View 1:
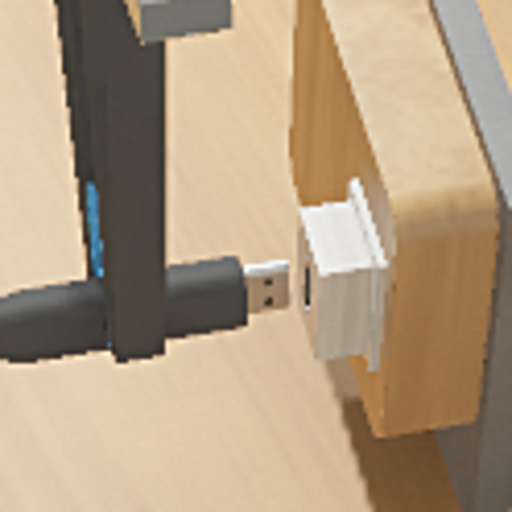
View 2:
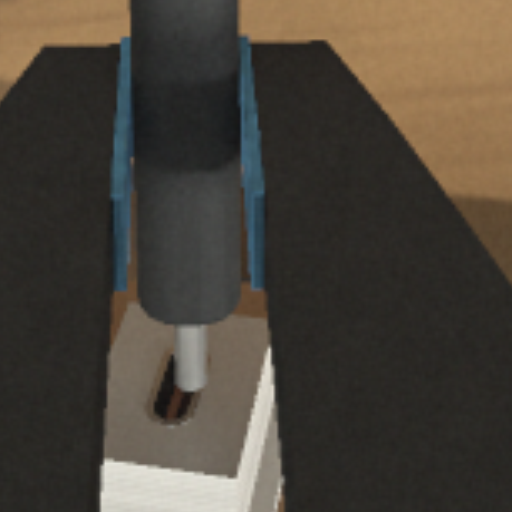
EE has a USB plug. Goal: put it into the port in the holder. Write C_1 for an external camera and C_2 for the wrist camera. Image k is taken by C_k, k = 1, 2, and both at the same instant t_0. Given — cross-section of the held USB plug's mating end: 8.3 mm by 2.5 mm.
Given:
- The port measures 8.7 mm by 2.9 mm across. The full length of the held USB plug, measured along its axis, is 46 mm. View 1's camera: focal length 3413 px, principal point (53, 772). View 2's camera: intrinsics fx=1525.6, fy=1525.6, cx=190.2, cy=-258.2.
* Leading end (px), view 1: (288, 283)
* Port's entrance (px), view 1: (307, 285)
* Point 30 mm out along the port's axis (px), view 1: (108, 318)
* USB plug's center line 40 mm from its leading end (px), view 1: (22, 327)
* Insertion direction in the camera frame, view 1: [0.98, -0.17, 0.08]
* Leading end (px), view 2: (190, 358)
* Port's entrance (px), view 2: (178, 383)
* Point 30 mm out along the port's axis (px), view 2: (172, 59)
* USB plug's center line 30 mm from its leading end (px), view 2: (184, 29)
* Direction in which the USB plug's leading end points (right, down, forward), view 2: [0.01, 0.96, 0.29]
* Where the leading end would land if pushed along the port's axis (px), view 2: (190, 385)
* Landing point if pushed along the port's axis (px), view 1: (305, 280)

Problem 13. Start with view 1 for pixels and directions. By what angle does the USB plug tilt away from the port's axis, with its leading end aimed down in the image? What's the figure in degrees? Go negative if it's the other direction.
0.0

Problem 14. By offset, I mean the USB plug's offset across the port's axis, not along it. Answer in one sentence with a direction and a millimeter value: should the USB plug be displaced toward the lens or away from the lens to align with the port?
It should be displaced 1 mm toward the lens.

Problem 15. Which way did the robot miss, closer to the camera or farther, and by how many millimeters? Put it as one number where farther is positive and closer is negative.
+1 mm

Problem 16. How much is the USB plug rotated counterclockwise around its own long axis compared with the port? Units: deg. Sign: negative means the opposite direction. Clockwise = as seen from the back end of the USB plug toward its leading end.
12.5
